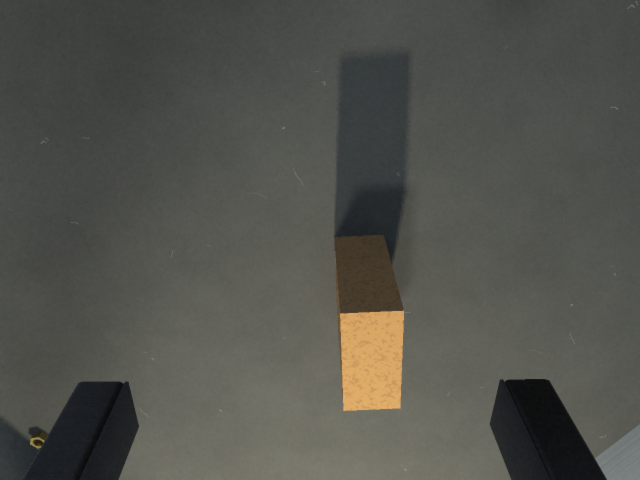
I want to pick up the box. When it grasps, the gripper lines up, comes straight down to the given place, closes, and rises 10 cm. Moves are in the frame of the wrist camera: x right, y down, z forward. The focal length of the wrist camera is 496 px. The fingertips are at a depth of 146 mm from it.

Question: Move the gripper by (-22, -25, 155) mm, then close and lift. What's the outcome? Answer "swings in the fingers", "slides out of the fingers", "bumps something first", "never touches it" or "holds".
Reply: bumps something first

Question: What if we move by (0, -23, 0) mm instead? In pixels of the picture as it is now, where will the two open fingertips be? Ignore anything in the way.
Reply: (132, 327) and (492, 325)

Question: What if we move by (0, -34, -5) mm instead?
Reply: (127, 289) and (500, 288)
